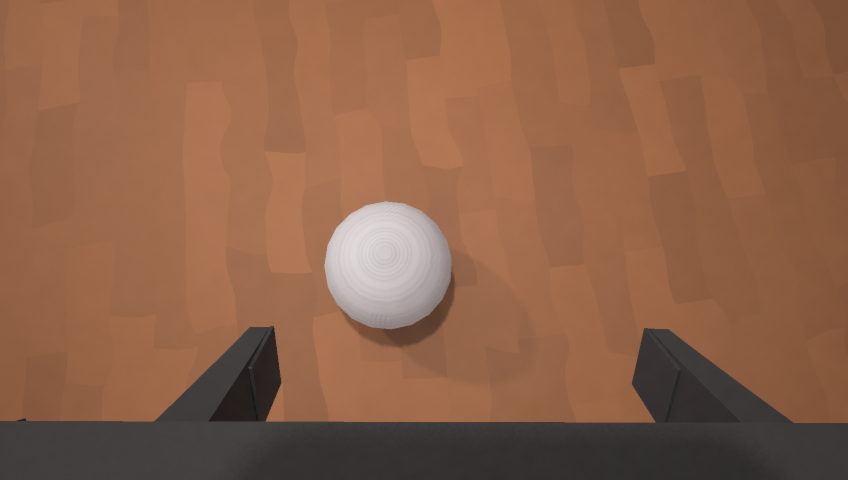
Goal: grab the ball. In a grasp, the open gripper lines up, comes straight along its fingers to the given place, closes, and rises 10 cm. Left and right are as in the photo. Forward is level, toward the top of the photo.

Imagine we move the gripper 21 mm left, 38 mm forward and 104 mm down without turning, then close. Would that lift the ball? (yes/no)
yes
